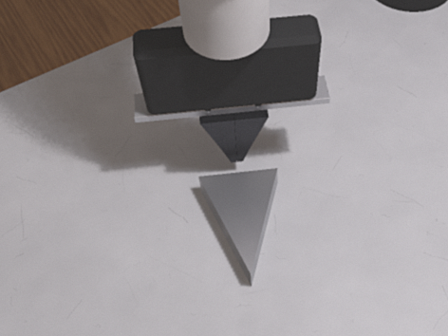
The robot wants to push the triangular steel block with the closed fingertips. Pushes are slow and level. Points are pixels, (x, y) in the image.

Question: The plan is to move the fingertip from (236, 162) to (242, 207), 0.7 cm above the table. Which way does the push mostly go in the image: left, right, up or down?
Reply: down

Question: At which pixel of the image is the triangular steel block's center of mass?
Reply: (242, 211)

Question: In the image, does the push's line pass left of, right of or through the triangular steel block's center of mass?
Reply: Through it

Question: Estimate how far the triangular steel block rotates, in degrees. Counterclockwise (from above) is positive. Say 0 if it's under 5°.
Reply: 0
